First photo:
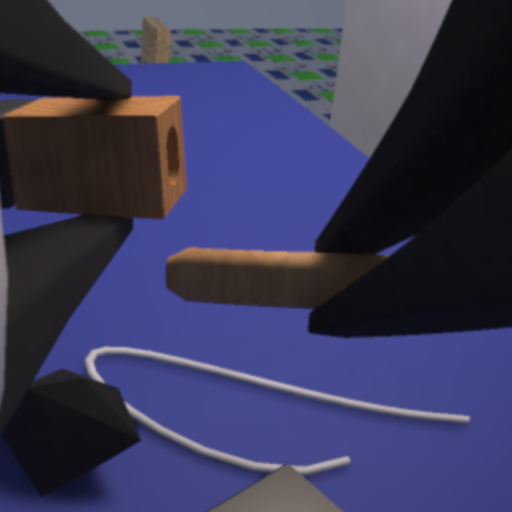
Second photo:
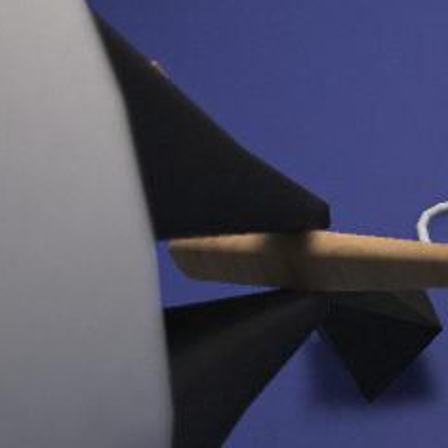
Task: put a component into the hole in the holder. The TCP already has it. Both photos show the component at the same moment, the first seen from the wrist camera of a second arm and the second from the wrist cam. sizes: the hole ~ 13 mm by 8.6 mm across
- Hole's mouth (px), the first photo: (173,155)
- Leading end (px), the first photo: (168,273)
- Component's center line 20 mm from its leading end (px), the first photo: (266,279)
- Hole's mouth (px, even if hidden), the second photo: (161,129)
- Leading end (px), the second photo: (179,254)
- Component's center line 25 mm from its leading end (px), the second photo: (258,258)
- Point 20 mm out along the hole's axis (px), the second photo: (220,120)
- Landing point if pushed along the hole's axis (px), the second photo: (172,253)
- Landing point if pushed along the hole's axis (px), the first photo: (157,272)

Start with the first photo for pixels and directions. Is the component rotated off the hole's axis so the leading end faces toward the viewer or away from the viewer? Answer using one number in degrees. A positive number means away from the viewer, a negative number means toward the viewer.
0

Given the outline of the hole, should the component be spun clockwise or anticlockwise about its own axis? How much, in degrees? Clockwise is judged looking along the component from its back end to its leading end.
13° anticlockwise

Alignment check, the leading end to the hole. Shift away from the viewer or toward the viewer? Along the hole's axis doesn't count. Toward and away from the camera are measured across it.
Away

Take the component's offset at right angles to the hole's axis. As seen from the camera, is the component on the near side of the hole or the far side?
near

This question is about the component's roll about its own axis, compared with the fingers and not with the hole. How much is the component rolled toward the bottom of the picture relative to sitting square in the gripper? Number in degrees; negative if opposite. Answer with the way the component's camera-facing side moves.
32
